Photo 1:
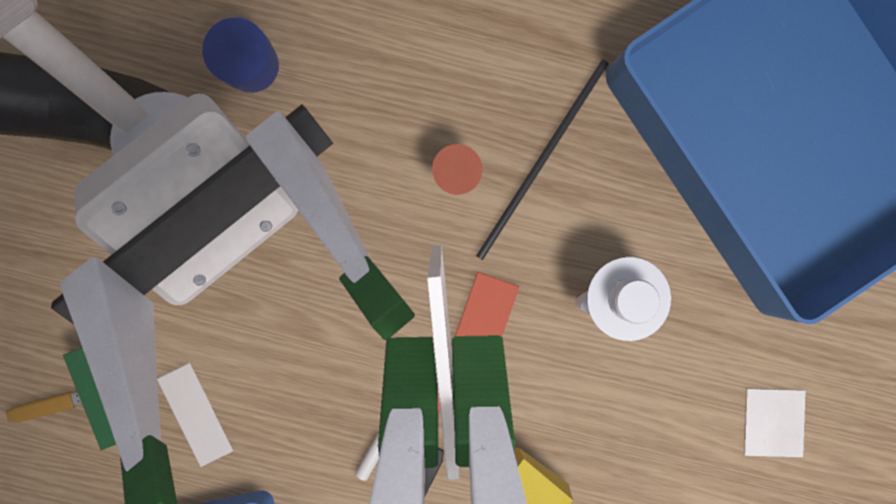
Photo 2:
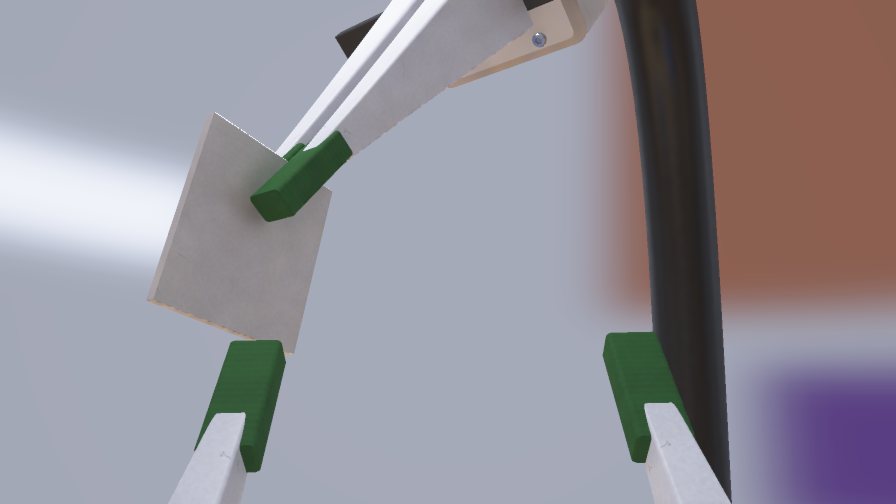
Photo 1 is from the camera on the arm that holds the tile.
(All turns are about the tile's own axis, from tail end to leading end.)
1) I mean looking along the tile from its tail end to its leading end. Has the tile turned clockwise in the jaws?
No
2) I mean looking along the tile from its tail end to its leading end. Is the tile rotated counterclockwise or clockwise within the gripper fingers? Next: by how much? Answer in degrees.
4.3 degrees counterclockwise
